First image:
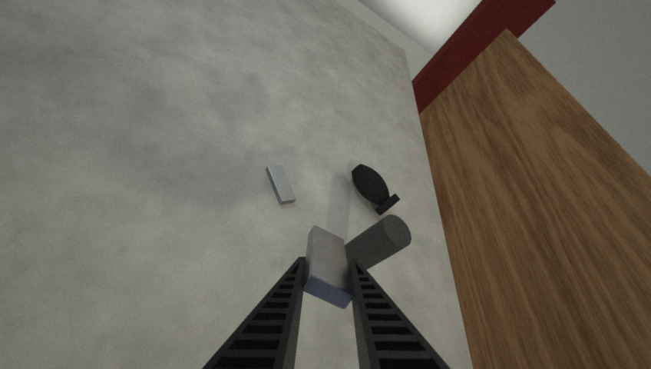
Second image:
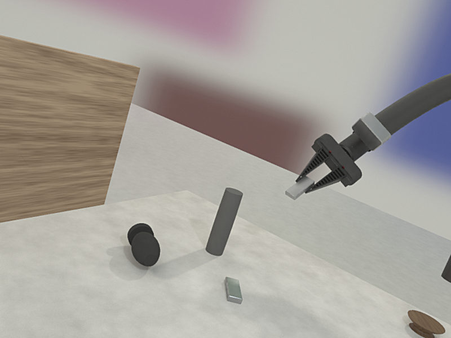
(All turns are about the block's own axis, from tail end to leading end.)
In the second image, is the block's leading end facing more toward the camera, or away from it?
Toward
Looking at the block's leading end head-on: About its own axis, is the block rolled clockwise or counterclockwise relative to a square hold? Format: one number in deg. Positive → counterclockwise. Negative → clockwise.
28
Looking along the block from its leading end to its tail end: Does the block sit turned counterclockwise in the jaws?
Yes
